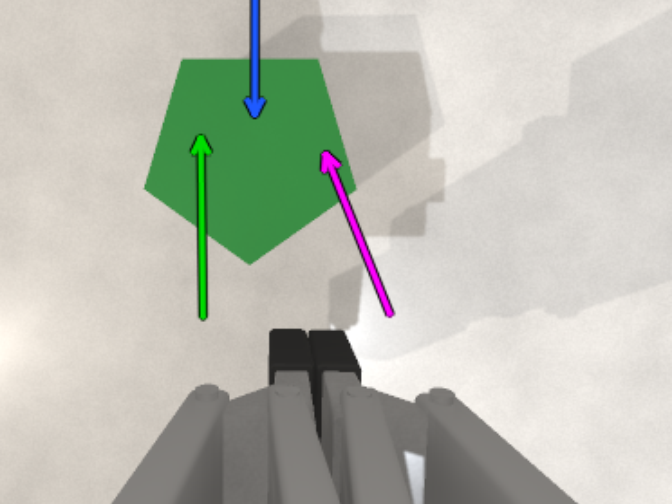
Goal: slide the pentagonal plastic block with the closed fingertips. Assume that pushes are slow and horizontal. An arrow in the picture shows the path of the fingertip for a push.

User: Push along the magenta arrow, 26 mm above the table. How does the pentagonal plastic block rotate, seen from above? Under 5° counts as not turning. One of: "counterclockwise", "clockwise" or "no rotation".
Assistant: counterclockwise
